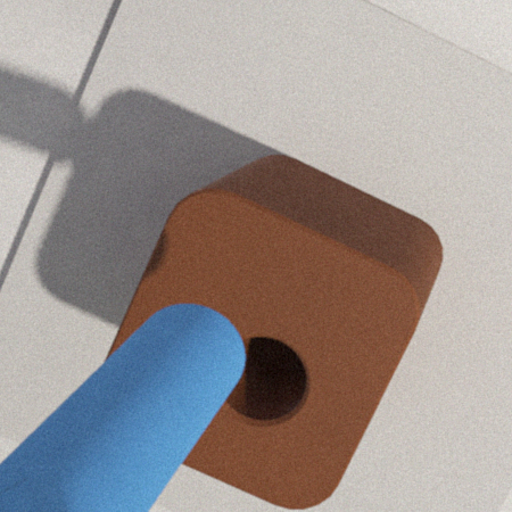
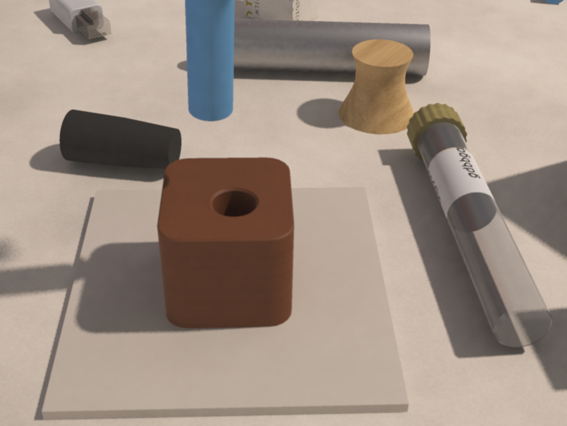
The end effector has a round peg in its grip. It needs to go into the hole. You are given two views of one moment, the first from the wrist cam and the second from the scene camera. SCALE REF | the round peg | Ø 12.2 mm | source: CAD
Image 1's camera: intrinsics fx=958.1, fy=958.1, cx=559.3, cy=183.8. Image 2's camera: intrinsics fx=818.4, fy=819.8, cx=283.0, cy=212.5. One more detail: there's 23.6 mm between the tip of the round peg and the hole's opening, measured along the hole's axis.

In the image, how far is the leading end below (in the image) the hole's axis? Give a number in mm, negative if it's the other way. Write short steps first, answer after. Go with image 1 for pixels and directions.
Leading end at (191, 353), hole at (260, 380)
Gap along the axis ≈ 23.6 mm
Pushed straight in, it lands at (252, 294)
Its miss has a component of 86.7 px up in the image
Scale that way ≈ 6.87 px/mm
Offset = 86.7 / 6.87 = 12.6 mm
=> -12.6
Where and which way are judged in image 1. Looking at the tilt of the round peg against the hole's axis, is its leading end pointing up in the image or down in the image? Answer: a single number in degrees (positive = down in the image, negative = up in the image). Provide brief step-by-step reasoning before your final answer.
Leading end at (191, 353)
20 mm back along its center line: (114, 444)
If it were straight, that would be at (113, 428)
The difference has a component of 16.3 px down in the image
At about 10.04 px/mm, that's 16.3 / 10.04 = 1.6 mm
Its back end leans asin(1.6 / 20) = 5° that way, so its leading end points up in the image
=> -5
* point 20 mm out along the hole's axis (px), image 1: (212, 443)
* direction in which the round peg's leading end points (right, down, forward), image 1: [-0.01, -0.26, 0.97]
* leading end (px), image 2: (210, 108)
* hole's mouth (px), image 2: (234, 201)
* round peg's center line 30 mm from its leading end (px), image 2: (209, 8)
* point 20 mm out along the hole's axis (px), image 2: (232, 141)
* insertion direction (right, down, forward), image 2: [-0.01, 0.80, 0.60]
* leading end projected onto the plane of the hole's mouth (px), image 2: (213, 179)
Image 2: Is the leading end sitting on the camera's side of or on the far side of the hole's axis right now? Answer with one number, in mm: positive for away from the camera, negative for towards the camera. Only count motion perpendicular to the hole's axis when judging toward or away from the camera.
11.3
